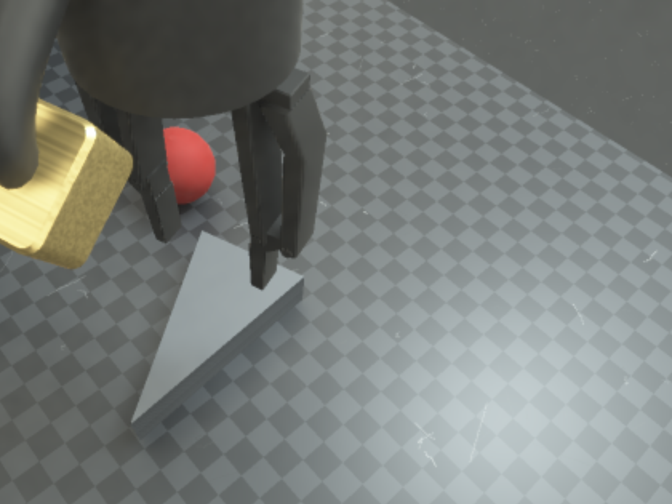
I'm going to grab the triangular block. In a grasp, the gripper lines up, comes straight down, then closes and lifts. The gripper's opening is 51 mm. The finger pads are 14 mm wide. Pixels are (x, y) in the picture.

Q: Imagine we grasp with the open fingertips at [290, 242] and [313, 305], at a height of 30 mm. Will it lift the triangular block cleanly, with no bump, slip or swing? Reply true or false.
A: false
